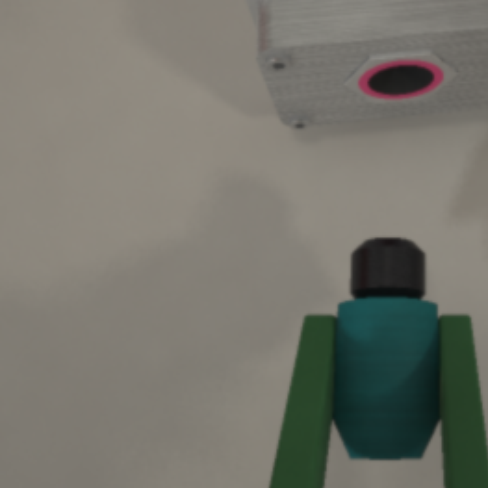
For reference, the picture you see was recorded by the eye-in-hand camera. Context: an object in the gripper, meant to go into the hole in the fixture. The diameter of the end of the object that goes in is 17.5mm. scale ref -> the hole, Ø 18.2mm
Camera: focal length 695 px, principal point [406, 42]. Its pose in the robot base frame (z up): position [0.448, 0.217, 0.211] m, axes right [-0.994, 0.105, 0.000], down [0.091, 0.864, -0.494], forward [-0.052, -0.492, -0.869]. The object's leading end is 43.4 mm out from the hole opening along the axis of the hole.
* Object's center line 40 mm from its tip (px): [386, 437]
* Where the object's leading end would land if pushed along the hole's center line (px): [373, 79]
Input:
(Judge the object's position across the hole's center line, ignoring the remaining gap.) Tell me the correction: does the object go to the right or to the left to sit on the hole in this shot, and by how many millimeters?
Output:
To the right, 7.3 millimeters
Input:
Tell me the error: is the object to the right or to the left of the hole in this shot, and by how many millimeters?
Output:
To the left, 7.3 millimeters
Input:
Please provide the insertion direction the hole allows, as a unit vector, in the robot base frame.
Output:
[0.00, -1.00, 0.00]
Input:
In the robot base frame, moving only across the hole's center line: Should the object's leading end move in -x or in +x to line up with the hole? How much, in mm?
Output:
-x, 7.4 mm
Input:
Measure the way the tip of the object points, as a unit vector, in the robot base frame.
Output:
[-0.10, -0.99, 0.01]
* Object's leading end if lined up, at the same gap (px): [419, 242]
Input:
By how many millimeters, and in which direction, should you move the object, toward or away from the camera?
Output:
2.0 mm away from the camera
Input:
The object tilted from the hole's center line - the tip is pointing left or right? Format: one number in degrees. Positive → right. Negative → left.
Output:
6.0
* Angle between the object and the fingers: 42.8°
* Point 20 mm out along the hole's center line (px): [409, 150]
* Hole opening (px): [401, 80]
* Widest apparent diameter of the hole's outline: 67 px
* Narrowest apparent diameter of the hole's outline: 30 px
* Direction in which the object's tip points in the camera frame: [0.00, -0.87, 0.49]
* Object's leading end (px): [388, 243]
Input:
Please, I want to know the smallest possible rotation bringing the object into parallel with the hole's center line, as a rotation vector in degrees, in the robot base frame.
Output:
[0, 0, 6]
